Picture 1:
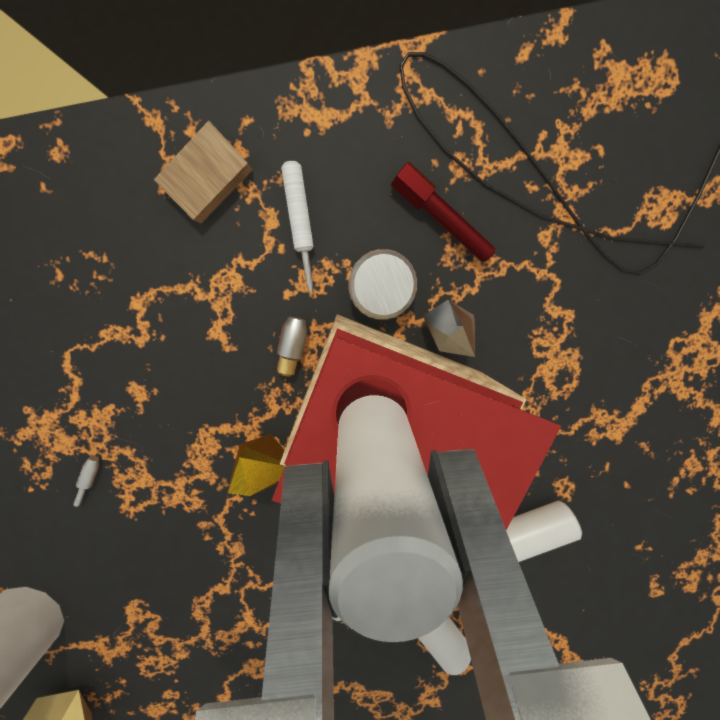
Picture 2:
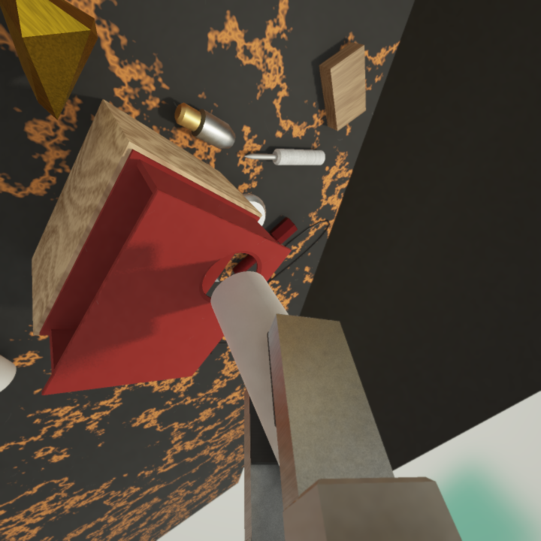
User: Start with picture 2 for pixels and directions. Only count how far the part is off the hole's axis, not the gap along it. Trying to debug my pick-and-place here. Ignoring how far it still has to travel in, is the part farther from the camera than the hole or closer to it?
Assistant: Closer
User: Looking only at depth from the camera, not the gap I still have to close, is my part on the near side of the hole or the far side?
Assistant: It's on the near side.
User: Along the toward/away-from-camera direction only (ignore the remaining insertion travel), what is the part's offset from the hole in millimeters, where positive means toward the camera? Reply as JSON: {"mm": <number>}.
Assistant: {"mm": 1}
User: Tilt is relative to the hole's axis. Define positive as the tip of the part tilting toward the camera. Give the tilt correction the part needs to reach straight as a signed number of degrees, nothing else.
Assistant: 4
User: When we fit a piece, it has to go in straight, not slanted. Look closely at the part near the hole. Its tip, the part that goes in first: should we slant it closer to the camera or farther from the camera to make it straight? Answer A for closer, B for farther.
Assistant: A
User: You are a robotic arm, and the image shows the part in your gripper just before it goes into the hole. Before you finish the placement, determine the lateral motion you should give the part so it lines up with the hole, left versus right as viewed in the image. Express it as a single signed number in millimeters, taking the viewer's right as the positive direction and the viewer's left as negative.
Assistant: +1 mm
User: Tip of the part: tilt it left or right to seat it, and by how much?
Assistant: Left by 4°
